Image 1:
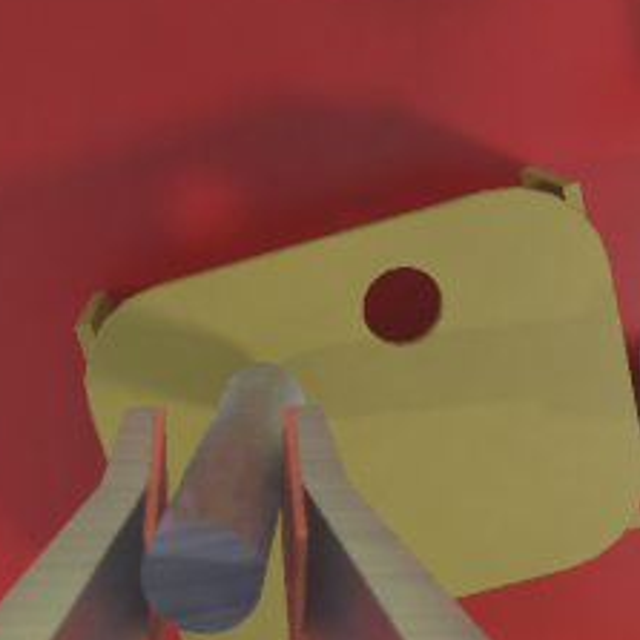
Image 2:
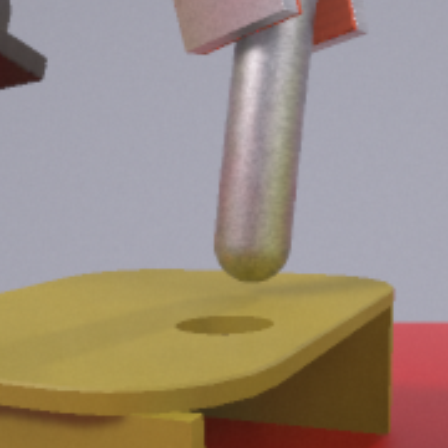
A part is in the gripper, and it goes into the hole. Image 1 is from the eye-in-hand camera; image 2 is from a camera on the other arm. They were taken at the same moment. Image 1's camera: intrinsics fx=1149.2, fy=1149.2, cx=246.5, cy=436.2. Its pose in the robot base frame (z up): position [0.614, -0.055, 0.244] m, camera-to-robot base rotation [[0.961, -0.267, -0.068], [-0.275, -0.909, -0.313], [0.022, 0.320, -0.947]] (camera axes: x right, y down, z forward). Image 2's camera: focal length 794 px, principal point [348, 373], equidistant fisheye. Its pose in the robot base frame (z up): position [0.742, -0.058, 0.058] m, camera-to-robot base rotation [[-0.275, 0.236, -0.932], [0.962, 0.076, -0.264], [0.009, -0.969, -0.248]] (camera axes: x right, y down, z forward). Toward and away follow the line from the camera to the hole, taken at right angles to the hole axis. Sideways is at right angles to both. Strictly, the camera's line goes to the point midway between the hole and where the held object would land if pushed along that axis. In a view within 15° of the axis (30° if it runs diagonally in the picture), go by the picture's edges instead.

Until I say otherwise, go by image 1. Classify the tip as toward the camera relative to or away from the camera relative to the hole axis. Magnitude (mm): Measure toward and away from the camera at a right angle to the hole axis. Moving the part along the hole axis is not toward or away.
Away, 5.3 mm
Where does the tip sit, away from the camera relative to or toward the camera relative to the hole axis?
Away
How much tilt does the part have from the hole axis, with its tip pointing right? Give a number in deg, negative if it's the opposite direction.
6
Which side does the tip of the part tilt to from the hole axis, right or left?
Right
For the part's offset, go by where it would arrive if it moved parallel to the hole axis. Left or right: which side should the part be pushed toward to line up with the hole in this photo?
right
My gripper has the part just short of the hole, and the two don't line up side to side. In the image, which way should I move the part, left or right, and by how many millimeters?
Right, 29.2 mm
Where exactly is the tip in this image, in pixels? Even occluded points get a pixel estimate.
[267, 392]
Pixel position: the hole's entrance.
[403, 307]
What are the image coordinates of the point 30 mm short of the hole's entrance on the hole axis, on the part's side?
[431, 346]
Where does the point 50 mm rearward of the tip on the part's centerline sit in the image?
[236, 479]
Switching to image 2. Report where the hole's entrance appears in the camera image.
[224, 324]
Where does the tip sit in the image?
[249, 282]
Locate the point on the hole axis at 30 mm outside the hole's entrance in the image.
[222, 125]
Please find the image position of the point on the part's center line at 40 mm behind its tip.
[270, 72]
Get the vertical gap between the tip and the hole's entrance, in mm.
2.4 mm
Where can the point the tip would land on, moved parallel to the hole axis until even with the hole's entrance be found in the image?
[249, 294]
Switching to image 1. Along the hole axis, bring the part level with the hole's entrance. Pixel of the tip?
[266, 388]
